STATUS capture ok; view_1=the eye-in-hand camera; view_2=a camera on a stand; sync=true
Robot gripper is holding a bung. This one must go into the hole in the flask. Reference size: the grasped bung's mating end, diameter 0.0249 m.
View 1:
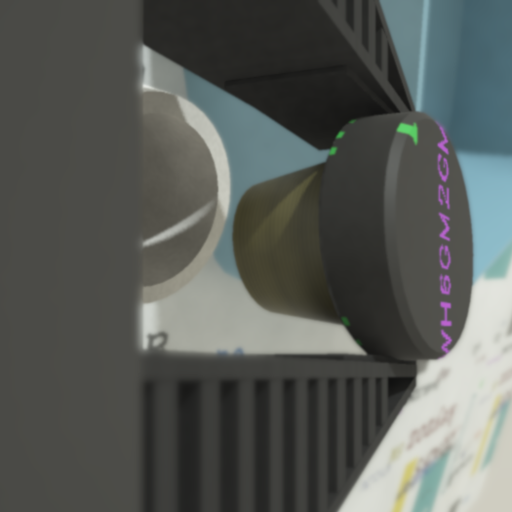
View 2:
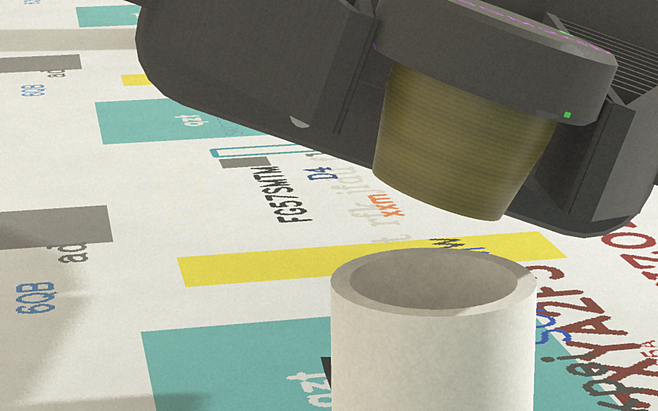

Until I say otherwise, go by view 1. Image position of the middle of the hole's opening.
(156, 204)

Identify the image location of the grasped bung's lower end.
(274, 249)

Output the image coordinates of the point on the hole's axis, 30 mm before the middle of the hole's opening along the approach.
(331, 267)

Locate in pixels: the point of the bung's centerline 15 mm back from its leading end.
(362, 244)

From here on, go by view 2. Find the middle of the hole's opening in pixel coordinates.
(433, 279)

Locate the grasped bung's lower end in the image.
(436, 193)

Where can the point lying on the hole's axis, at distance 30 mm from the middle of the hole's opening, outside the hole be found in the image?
(435, 88)

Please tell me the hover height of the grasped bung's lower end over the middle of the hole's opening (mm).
15.9

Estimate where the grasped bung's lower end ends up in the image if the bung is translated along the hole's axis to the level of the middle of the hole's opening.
(435, 296)

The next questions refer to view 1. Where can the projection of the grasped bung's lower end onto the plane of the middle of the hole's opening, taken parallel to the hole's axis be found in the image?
(189, 218)

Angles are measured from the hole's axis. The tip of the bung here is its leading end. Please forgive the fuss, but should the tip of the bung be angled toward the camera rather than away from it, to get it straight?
Yes

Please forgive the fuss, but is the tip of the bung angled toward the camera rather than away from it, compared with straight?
No

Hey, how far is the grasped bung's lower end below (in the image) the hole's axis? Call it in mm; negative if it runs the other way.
0.4

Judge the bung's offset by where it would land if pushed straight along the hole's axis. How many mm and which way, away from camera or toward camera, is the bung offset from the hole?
7.4 mm away from the camera.
